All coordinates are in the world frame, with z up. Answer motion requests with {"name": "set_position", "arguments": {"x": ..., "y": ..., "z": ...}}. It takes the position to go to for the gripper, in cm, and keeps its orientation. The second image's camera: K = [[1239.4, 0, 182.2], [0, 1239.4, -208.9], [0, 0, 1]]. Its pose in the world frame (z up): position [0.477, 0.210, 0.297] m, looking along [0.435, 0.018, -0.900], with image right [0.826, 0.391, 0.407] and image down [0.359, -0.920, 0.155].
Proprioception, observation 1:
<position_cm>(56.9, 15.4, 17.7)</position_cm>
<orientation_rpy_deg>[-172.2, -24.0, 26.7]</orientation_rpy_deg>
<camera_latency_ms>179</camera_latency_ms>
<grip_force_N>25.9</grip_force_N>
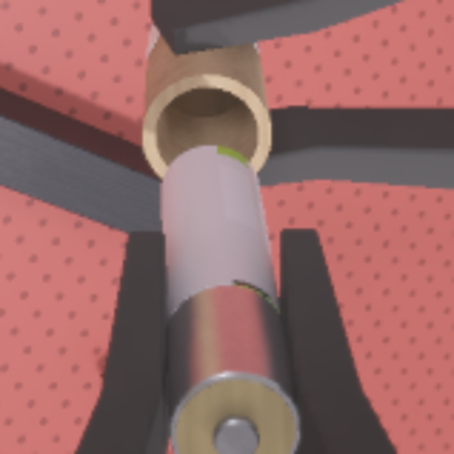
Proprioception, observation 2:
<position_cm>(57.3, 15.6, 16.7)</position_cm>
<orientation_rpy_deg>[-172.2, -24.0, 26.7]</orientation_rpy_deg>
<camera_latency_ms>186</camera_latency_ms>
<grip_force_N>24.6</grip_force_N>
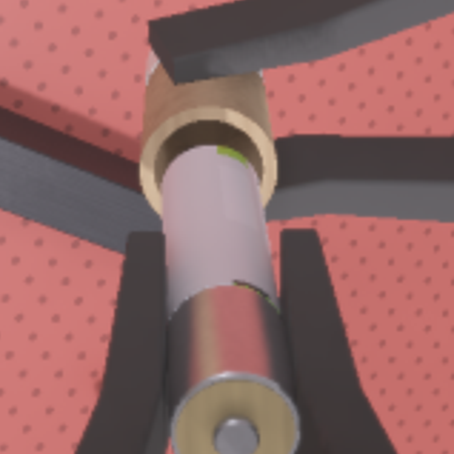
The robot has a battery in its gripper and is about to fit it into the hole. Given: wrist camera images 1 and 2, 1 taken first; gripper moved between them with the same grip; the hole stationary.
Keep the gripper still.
{"name": "set_position", "arguments": {"x": 57.3, "y": 15.6, "z": 16.7}}
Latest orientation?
[-172.2, -24.0, 26.7]
